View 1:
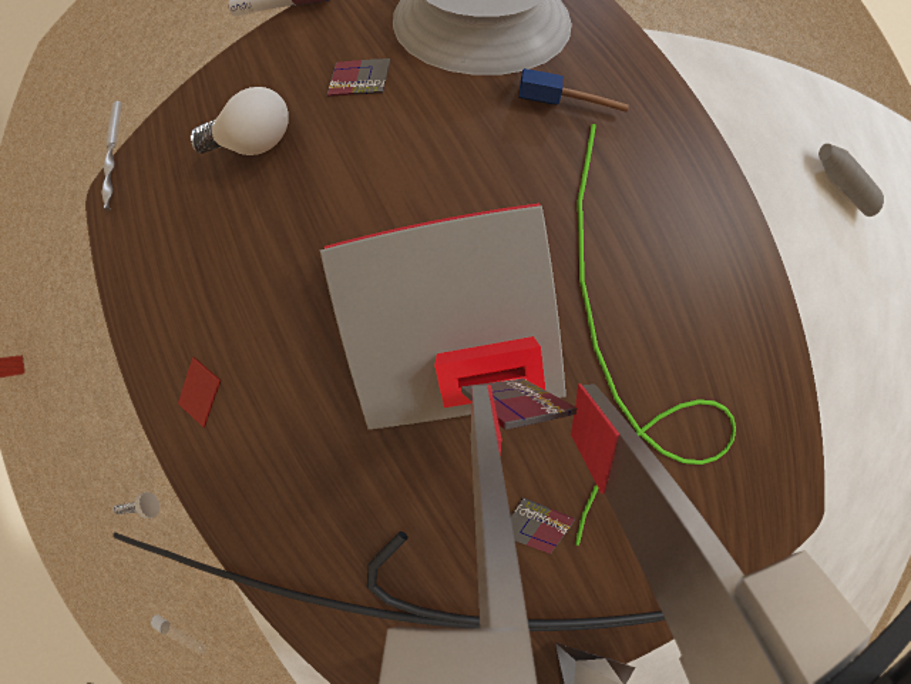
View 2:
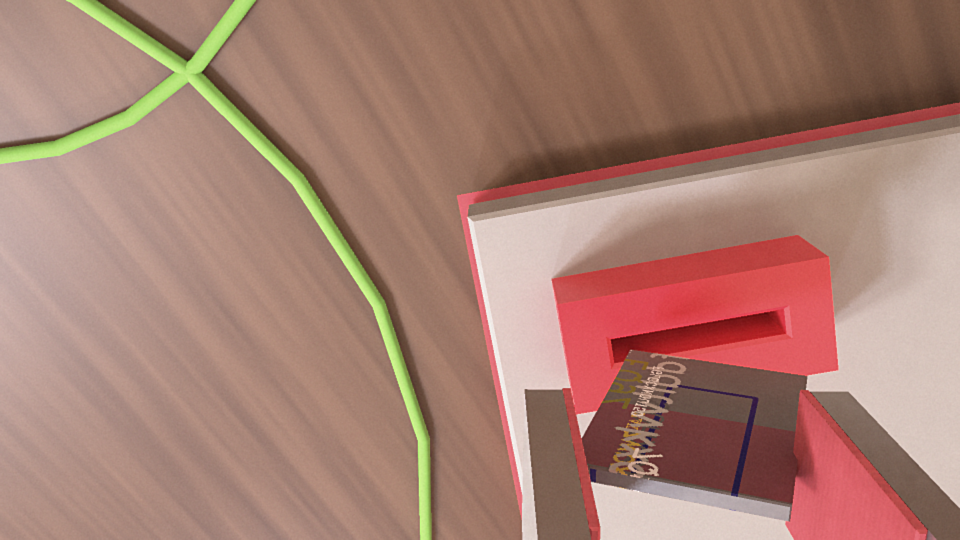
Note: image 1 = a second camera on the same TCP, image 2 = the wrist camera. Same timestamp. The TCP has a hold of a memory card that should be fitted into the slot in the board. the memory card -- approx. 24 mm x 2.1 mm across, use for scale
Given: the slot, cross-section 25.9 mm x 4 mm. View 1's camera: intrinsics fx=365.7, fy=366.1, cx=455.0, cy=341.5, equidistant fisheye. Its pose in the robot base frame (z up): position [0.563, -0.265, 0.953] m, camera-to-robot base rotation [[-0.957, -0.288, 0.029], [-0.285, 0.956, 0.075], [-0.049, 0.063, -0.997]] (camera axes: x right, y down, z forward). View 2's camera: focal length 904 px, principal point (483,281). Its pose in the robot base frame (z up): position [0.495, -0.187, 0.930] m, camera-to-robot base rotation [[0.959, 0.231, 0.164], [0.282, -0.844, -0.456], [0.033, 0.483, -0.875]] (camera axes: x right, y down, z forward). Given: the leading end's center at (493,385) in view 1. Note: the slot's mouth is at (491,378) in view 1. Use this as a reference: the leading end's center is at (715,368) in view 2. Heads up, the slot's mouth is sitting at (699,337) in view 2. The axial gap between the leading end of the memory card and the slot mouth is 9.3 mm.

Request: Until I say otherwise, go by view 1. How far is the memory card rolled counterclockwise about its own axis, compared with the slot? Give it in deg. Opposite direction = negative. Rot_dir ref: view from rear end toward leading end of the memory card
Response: -11
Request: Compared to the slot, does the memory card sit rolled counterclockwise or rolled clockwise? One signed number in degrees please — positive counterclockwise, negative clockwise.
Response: -11
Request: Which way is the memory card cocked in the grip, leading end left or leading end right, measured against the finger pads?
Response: Left
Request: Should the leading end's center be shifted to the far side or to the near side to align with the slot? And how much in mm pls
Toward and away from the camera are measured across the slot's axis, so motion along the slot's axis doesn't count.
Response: Far side, 1.2 mm
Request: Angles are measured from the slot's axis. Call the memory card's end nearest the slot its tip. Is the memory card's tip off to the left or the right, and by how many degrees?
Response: The left, 21°
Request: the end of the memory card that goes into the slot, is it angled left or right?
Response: left
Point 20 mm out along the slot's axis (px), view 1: (496,401)
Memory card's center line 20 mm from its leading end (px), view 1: (521,404)
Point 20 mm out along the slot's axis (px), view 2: (733,391)
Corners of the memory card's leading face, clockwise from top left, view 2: (630,349), (807,375), (805,389), (630,362)
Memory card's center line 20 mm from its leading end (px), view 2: (692,438)
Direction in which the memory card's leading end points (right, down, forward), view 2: [0.36, -0.33, 0.87]
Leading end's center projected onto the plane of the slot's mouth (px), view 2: (700,345)
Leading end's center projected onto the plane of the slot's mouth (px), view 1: (490,375)
